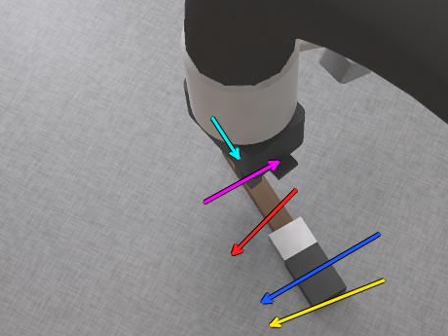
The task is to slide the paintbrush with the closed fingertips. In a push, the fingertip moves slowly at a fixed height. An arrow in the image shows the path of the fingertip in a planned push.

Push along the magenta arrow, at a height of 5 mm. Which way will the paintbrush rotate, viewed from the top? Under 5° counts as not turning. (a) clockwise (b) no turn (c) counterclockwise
a
